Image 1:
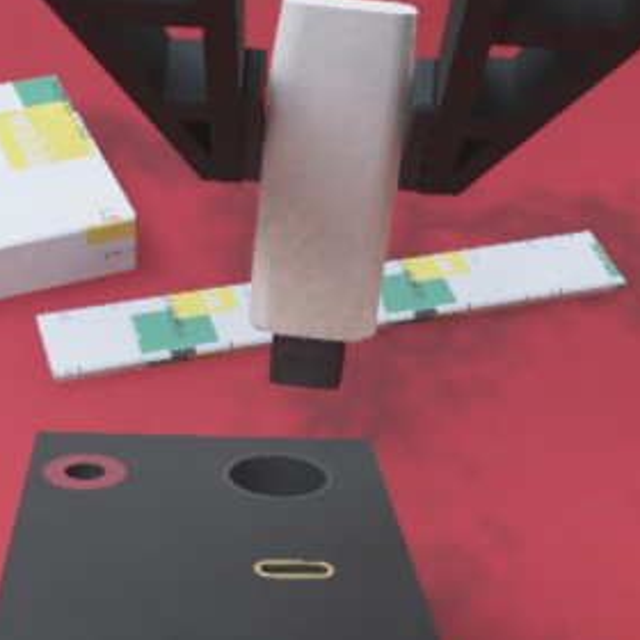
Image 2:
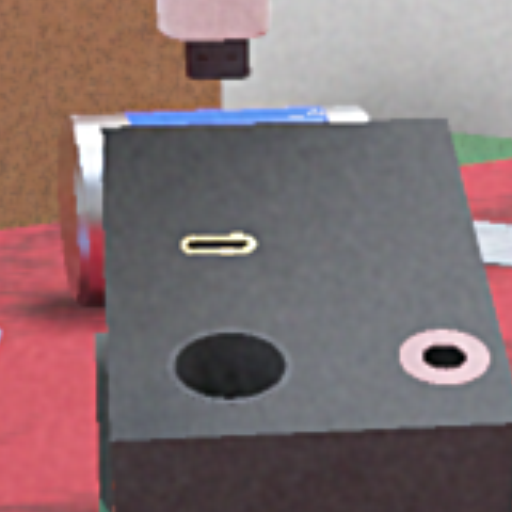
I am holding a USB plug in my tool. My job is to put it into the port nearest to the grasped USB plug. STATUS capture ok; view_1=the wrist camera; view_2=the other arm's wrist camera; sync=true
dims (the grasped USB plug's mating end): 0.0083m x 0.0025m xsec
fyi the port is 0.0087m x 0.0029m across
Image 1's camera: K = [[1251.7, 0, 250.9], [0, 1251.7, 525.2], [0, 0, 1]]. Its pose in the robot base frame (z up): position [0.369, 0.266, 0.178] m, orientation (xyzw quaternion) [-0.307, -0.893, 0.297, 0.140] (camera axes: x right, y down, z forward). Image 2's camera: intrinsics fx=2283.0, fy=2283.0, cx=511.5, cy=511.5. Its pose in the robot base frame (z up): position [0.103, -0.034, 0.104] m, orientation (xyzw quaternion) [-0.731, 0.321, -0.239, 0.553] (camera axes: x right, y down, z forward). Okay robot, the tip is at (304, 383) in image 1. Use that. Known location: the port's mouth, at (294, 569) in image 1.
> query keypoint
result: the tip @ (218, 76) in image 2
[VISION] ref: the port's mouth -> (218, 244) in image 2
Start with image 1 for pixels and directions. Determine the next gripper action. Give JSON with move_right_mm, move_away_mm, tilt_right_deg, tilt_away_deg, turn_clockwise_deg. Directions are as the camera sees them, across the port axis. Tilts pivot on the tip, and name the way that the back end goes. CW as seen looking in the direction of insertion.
{"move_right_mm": 0.4, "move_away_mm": 1.5, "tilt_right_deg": -2, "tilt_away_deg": 3, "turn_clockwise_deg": -6}
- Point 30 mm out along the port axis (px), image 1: (311, 336)
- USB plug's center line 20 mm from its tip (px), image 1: (325, 208)
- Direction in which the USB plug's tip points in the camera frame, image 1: [-0.09, 0.86, 0.50]
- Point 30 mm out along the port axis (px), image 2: (213, 46)
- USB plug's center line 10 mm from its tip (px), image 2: (213, 4)
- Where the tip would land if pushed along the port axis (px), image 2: (221, 238)
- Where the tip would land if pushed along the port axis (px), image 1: (290, 575)

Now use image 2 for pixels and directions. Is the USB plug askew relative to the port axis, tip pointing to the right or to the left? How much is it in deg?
Right, 2°
